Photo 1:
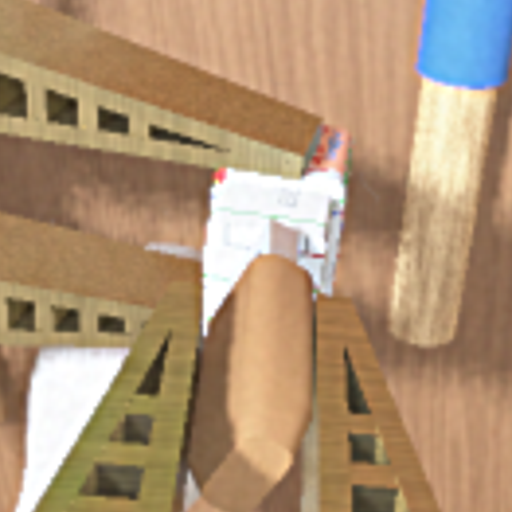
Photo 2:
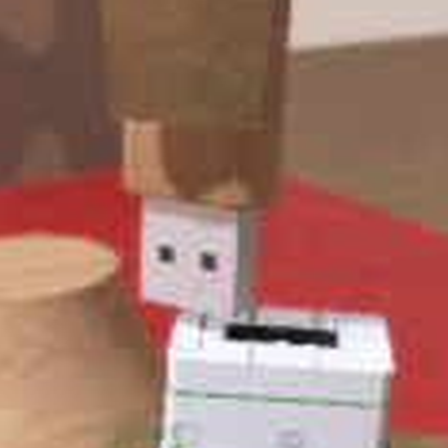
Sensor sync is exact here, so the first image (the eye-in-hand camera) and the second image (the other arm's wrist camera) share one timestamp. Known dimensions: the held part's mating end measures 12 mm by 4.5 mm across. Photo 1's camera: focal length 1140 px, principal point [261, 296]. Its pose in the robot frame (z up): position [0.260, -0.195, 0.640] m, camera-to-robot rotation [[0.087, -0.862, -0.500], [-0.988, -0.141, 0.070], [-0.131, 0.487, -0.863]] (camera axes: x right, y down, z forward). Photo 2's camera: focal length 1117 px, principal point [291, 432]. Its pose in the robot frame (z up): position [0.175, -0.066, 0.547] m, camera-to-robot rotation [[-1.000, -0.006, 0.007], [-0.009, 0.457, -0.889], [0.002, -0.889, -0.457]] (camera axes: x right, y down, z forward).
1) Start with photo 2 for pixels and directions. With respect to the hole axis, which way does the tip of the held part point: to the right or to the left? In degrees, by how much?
0°

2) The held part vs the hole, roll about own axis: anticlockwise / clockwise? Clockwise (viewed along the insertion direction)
Clockwise

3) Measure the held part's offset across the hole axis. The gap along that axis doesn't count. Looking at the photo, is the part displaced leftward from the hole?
Yes

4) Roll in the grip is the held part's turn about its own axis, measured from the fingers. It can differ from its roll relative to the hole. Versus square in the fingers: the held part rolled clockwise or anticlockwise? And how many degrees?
Clockwise, 27°

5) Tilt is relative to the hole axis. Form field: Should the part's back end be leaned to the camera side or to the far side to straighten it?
The back end should be leaned 6° to the camera side.
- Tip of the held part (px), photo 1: [262, 255]
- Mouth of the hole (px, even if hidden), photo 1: [260, 302]
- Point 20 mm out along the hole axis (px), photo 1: [239, 387]
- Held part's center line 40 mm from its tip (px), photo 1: [247, 450]
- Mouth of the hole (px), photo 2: [281, 335]
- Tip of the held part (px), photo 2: [196, 305]
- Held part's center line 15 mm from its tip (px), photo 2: [202, 168]
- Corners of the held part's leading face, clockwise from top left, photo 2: [139, 299], [161, 291], [253, 310], [233, 319]
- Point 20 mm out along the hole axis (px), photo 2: [294, 159]
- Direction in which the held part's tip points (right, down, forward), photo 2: [-0.07, 0.93, 0.37]
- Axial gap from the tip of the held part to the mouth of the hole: 3.0 mm
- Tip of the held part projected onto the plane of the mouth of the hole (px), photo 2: [195, 330]
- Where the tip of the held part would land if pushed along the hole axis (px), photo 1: [265, 244]
